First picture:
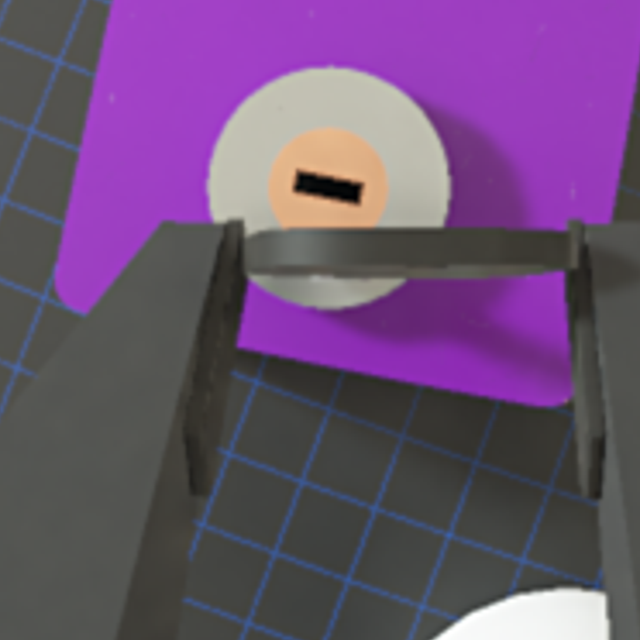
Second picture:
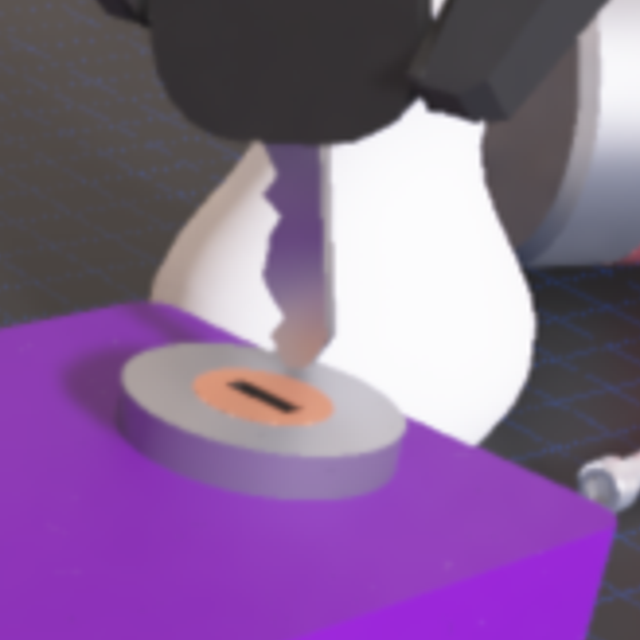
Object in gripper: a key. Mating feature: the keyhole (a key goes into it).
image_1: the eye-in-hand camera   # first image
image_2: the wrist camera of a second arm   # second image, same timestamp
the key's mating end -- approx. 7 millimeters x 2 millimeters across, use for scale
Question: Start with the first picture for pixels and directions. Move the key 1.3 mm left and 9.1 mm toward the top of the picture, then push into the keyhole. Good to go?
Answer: Not yet. Swing the key's tail end 13° left and 3° toward the bottom of the picture, pivoting on its tip. Turn it 11° clockwise, as seen from its tail end. Then make that move, and guide it straight in.

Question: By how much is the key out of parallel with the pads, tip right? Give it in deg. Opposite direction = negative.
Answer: -13

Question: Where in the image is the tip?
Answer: [339, 271]

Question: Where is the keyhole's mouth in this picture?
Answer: [328, 187]

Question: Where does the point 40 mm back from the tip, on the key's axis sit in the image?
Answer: [416, 252]

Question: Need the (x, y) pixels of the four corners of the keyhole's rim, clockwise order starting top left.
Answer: [296, 168], [364, 182], [360, 206], [291, 192]

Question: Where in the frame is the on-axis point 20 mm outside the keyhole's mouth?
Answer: [312, 180]

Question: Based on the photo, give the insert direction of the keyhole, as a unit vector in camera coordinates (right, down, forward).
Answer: [0.02, 0.19, 0.98]

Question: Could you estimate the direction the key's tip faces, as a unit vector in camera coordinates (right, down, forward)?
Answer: [-0.20, 0.24, 0.95]

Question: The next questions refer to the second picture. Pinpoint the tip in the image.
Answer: [300, 365]

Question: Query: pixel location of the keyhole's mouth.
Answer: [263, 396]

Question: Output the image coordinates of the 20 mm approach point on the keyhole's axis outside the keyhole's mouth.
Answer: [305, 187]

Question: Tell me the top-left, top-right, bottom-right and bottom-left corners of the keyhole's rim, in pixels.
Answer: [223, 384], [242, 379], [304, 409], [285, 414]

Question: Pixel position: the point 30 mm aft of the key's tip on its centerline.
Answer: [288, 46]

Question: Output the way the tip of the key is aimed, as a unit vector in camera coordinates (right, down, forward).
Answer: [0.09, 0.93, 0.35]

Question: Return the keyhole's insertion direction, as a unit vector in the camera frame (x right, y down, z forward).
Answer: [-0.12, 0.89, 0.43]

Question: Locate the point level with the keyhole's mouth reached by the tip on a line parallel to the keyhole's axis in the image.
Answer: [299, 370]

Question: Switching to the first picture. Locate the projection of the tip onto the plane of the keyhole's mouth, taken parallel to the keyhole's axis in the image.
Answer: [340, 271]

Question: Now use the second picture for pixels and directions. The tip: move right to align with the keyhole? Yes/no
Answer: no

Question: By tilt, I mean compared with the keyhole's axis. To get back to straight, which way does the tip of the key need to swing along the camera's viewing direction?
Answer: Away from the camera

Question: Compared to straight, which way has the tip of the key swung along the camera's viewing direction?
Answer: Toward the camera

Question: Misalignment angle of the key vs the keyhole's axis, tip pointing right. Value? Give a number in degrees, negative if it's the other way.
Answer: 13
